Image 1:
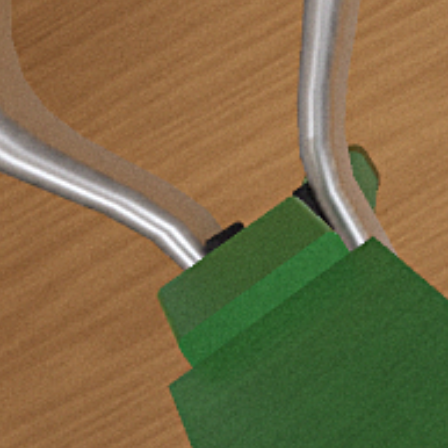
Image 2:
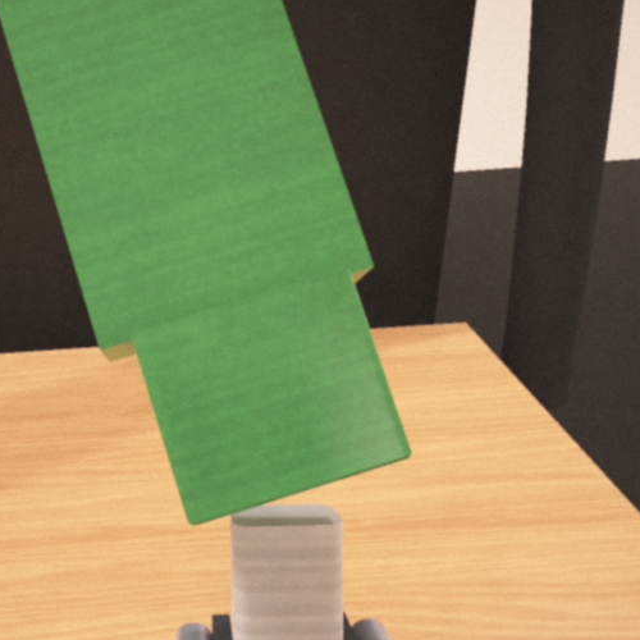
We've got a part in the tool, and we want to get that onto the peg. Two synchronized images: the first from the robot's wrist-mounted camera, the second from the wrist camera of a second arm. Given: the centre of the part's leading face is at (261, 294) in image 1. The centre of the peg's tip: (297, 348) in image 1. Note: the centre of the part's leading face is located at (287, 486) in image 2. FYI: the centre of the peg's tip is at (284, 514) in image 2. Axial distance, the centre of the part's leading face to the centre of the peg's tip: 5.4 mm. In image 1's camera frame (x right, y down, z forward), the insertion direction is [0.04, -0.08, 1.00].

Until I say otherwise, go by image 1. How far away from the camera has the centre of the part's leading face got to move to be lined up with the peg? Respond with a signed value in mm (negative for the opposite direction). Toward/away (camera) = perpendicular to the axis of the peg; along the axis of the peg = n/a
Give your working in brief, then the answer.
Image 1: leading end at (261, 294), peg at (297, 348)
Image 2: leading end at (287, 486), peg at (284, 514)
Let g be the gap along the axis, d the offset away from image 1's camera, and s the offset to the right in image 1
s ≈ -5.9 mm
In image 1 it looks -4.6 mm out along the axis: 0.34 g + 0.94 d + 0.05 s = -4.6
In image 2 it looks 2.6 mm out along the axis: 0.96 g + 0.23 d + 0.19 s = 2.6
Solving: g = 5.4 mm, d = -6.5 mm
Final answer: 6.5
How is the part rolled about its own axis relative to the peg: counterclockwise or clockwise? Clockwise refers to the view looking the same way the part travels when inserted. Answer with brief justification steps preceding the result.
Across its leading end, its midline runs from (190, 346) to (330, 244)
Matched to the peg, that would run from (188, 343) to (331, 247)
So it's rolled about 2° counterclockwise
Final answer: Counterclockwise
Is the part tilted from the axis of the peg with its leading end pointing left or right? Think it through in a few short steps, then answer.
Leading end at (261, 294)
30 mm back along its center line: (332, 394)
If it were straight, that would be at (222, 392)
The difference has a component of 105.3 px right
At about 11.03 px/mm, that's 105.3 / 11.03 = 9.5 mm
Its tail end leans asin(9.5 / 30) = 18° that way, so its leading end points left
Final answer: Left
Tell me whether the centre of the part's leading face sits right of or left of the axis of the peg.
Left
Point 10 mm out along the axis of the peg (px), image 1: (289, 378)
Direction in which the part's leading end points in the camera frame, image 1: [-0.29, -0.09, 0.95]
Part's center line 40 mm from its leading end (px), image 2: (159, 89)
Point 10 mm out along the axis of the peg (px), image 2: (282, 420)
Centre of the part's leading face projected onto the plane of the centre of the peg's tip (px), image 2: (288, 543)
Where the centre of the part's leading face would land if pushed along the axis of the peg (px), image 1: (266, 281)
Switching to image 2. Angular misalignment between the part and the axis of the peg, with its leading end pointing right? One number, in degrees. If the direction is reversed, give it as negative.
17
